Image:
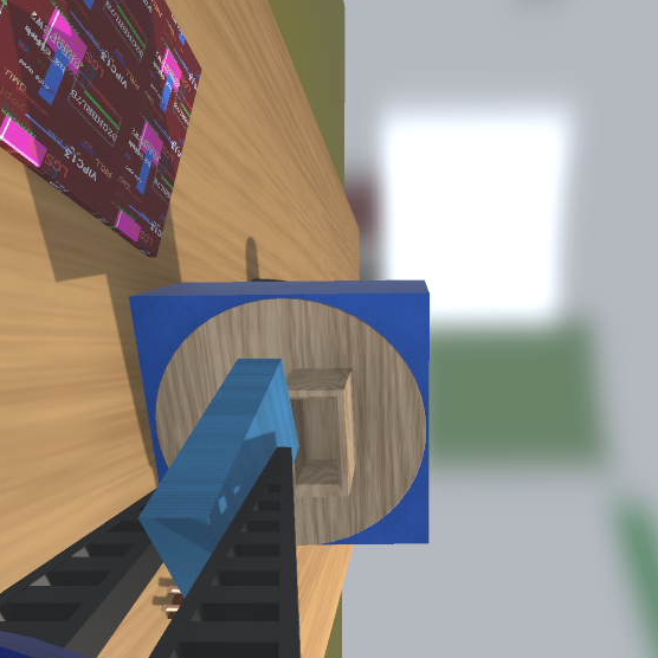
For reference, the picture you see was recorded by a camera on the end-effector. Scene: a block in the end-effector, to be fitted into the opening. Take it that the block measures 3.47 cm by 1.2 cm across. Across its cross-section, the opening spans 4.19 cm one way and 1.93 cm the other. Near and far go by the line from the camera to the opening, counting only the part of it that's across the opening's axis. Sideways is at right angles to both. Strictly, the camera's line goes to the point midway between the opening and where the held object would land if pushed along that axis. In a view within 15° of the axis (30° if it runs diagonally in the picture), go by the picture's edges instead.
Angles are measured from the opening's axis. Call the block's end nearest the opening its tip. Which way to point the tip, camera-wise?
Away from the camera.
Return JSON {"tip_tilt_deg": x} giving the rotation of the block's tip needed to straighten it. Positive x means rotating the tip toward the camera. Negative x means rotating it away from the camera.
{"tip_tilt_deg": -16}
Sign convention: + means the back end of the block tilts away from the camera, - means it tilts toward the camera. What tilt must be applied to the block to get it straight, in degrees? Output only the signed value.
-16
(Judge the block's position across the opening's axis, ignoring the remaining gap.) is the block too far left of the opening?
yes
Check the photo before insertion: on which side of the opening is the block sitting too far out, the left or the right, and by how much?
The left, 20 mm
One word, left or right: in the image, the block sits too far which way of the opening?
left
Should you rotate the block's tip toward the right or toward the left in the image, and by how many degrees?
Toward the right, 8°
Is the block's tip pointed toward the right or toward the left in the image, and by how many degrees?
Toward the left, 8°
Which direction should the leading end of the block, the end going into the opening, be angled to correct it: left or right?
right
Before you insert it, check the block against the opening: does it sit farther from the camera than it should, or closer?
Closer
